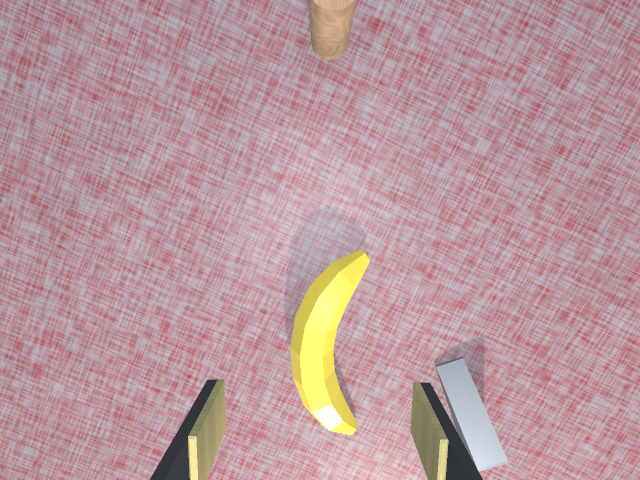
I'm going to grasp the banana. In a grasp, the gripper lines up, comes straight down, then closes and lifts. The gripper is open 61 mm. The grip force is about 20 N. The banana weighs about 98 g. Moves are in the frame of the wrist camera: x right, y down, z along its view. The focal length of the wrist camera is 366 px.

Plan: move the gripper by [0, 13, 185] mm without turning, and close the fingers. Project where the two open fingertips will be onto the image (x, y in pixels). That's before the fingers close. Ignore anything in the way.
[282, 320] and [355, 321]

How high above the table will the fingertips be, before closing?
4 mm

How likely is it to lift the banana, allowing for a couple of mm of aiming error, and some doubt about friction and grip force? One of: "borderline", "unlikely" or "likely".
likely
